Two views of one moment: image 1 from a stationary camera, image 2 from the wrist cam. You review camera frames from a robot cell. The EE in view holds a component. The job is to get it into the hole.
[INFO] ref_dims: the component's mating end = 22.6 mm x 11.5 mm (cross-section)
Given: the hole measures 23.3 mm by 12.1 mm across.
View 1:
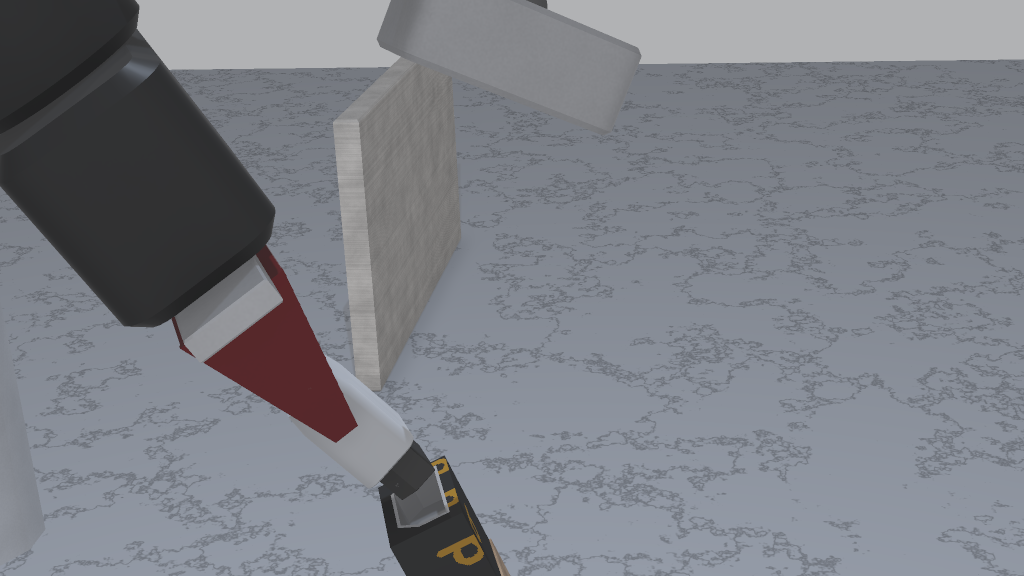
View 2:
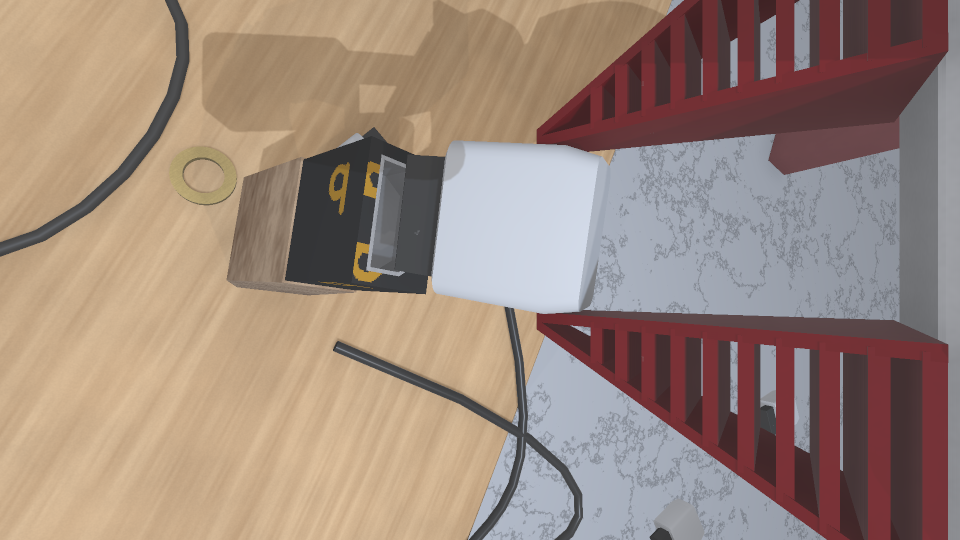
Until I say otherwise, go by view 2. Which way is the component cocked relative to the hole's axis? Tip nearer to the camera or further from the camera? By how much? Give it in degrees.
18.2° nearer

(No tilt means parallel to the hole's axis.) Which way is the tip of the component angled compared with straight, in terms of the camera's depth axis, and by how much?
Toward the camera, 18.2°

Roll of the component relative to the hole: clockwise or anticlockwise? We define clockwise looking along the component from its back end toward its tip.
Anticlockwise

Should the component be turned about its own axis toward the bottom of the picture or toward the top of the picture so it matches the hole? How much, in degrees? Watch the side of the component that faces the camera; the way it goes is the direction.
8.9° up

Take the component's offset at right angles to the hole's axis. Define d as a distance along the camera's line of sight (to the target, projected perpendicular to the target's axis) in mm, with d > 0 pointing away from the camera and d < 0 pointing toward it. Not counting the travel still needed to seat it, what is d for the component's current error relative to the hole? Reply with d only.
-2

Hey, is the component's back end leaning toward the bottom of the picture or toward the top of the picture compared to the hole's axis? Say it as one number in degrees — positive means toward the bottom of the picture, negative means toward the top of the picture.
11.8

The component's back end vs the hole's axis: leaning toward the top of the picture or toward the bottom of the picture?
Down

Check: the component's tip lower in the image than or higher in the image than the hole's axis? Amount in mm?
0 mm
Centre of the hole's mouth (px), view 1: (418, 499)
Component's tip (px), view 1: (412, 474)
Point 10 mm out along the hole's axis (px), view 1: (402, 469)
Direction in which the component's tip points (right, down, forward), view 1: [0.70, 0.65, 0.29]
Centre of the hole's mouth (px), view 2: (400, 219)
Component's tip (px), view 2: (415, 215)
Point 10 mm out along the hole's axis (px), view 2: (430, 215)
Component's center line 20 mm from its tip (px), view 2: (505, 225)
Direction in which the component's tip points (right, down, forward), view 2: [-0.91, -0.15, 0.38]
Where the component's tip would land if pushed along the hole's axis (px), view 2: (393, 218)
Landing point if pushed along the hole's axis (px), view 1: (424, 496)
